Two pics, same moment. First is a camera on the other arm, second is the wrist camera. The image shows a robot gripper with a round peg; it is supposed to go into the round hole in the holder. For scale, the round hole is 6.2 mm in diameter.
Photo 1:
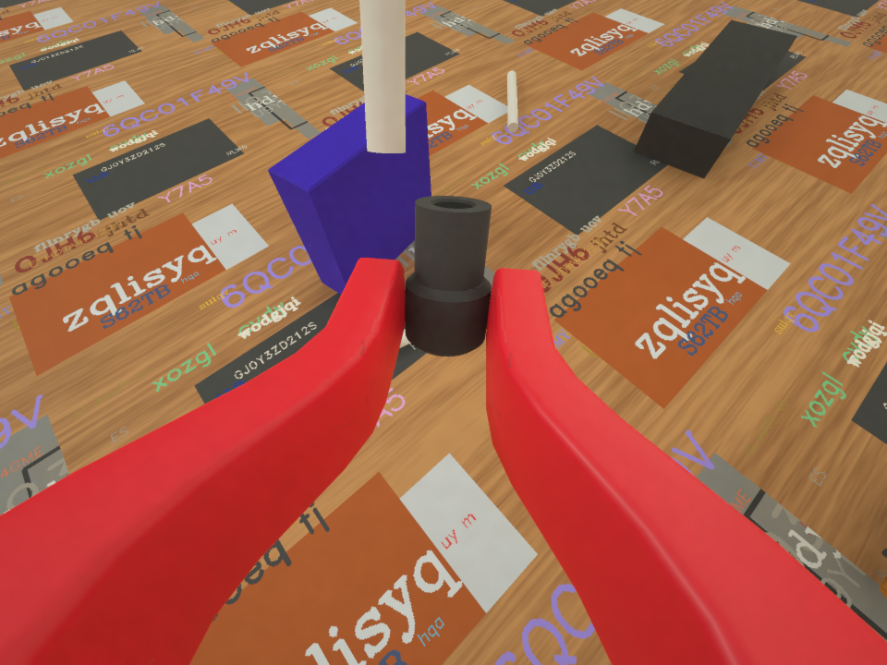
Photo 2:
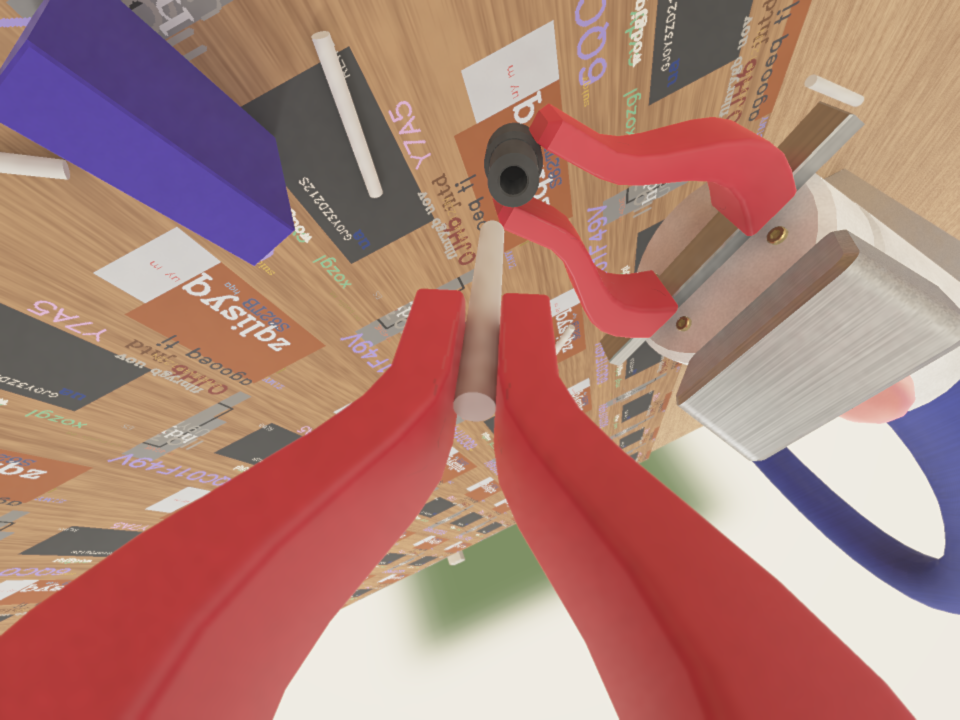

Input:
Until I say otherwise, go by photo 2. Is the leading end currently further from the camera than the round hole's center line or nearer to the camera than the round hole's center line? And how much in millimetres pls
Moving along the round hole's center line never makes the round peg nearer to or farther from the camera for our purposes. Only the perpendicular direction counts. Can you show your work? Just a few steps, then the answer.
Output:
Photo 2: leading end at (492, 232), round hole at (513, 181)
Photo 1: leading end at (386, 151), round hole at (453, 203)
Let g be the gap along the axis, d the offset away from photo 2's camera, and s the offset to the right in photo 2
s ≈ -4.1 mm
In photo 2 it looks 10.4 mm out along the axis: 0.29 g + 0.95 d + 0.07 s = 10.4
In photo 1 it looks 6.5 mm out along the axis: 0.98 g - 0.08 d - 0.18 s = 6.5
Solving: g = 6.6 mm, d = 9.2 mm
So: 9.2 mm further

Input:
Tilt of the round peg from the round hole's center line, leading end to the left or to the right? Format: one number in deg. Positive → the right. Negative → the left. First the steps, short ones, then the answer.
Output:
Leading end at (492, 232)
50 mm back along its center line: (476, 389)
If it were straight, that would be at (477, 388)
The difference has a component of 0.9 px to the left
At about 7.54 px/mm, that's 0.9 / 7.54 = 0.1 mm
Its back end leans asin(0.1 / 50) = 0° that way
So: 0
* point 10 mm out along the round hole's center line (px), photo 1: (458, 128)
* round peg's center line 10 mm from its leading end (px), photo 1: (384, 66)
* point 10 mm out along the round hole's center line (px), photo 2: (513, 196)
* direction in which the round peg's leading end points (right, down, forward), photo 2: [0.07, -0.65, 0.75]
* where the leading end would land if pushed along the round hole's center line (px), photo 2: (493, 220)
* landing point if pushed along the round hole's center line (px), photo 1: (387, 199)

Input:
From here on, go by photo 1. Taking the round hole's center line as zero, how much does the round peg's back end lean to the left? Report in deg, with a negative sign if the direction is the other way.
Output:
0
